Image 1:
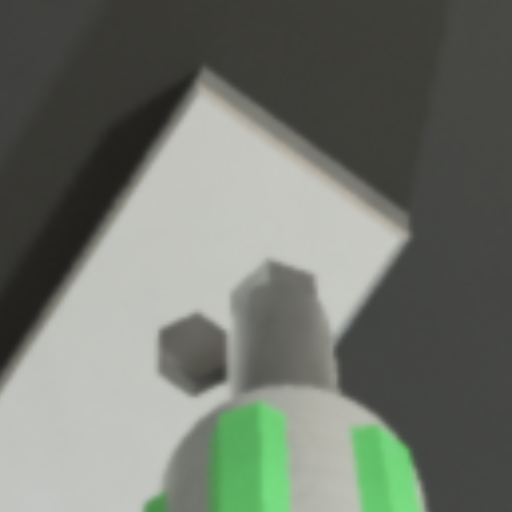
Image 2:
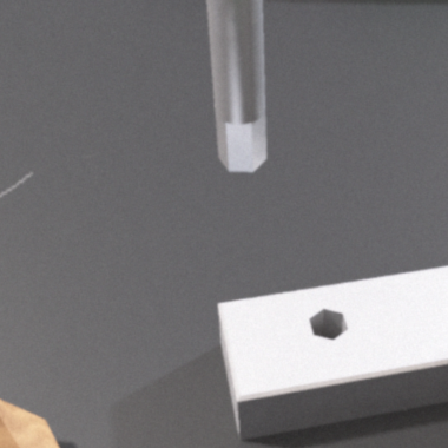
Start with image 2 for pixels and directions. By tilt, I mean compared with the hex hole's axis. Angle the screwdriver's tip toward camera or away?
away
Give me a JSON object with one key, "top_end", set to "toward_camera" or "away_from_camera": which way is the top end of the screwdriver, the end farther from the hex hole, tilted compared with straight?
{"top_end": "away_from_camera"}
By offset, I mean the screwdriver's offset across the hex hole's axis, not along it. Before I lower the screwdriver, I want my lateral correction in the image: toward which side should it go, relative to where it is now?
The right.
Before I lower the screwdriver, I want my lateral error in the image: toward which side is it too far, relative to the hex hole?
The left.
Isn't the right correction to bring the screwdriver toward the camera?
No
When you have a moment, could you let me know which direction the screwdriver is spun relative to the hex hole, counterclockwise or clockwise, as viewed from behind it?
Counterclockwise
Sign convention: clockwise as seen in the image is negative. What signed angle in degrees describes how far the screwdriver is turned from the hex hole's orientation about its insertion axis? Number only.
16
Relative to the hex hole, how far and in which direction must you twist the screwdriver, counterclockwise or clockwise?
Twist it 16° clockwise.
